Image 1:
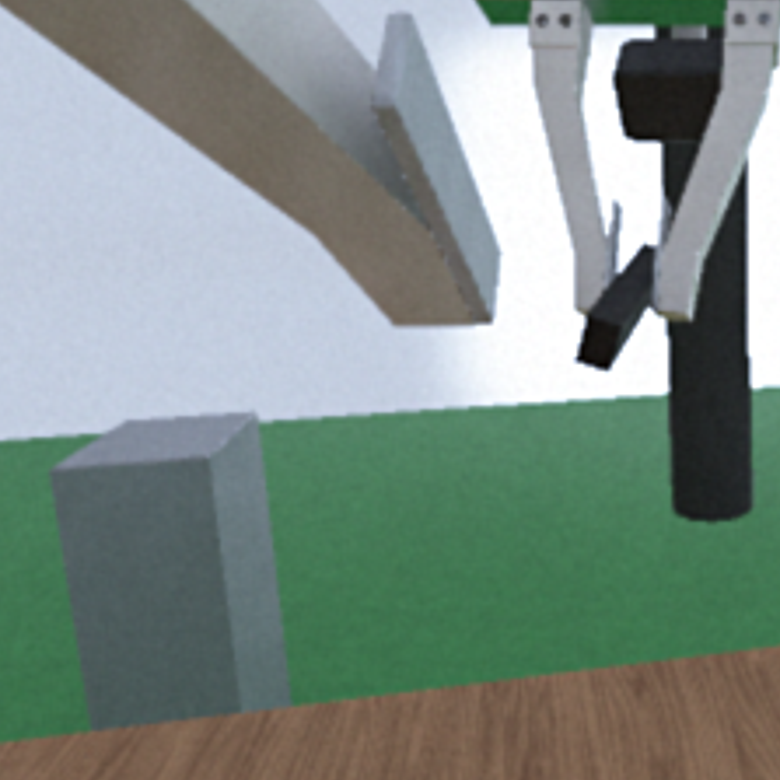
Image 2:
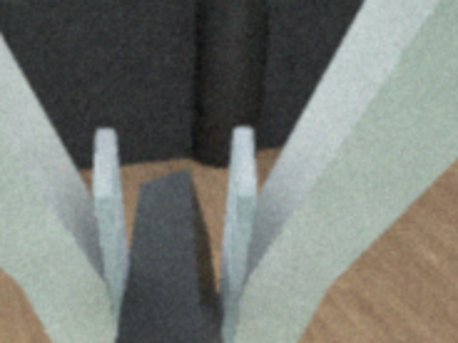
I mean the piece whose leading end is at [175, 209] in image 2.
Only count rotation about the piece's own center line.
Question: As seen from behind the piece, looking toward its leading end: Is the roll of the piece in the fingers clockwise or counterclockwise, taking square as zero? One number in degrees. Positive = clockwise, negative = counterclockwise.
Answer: -17
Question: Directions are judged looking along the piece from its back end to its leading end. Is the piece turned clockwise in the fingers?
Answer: no
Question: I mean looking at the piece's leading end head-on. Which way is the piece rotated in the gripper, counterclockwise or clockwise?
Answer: clockwise
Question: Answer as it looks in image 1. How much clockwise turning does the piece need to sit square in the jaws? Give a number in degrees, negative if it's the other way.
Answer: -17
